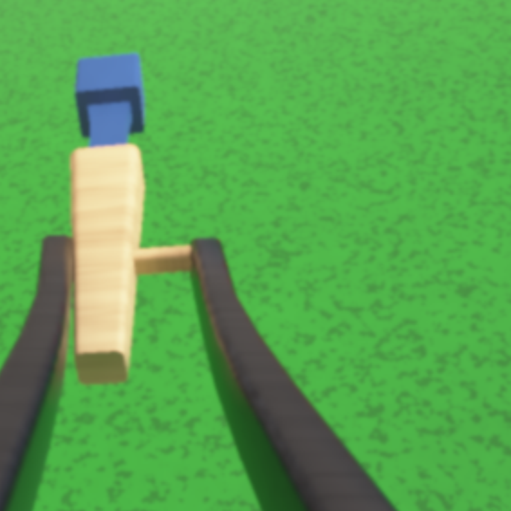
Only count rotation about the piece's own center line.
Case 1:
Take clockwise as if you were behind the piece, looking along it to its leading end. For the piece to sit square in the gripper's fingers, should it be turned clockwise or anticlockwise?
clockwise
